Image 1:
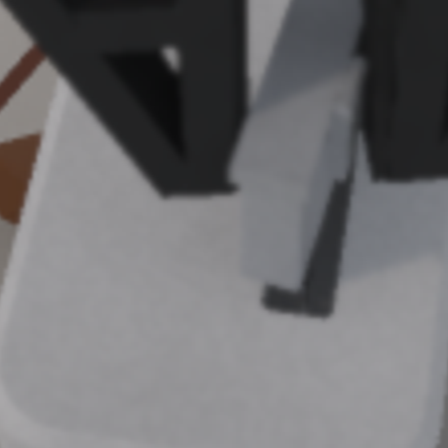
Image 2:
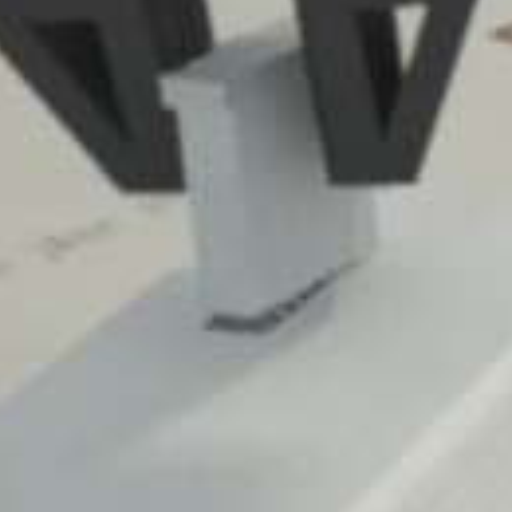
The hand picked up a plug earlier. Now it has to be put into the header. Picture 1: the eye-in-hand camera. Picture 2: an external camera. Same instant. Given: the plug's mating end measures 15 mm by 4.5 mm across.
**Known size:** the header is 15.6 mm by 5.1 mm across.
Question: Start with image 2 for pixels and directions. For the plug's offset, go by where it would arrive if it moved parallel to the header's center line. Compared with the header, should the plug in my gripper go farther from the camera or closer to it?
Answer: It should go farther from the camera.

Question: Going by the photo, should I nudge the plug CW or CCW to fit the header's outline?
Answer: Nudge it 8° CCW.

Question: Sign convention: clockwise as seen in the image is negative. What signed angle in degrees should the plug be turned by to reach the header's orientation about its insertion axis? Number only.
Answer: 8

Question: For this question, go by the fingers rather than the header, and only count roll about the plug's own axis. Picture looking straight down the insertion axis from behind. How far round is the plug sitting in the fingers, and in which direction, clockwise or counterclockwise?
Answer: 22° clockwise

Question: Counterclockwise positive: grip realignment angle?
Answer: +22°

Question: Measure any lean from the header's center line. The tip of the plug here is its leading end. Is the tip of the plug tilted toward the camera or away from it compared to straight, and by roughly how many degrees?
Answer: Toward the camera, 2°

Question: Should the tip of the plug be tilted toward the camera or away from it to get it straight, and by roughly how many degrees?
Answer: Away from the camera, 2°

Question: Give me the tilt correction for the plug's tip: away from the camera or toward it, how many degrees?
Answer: Away from the camera, 2°
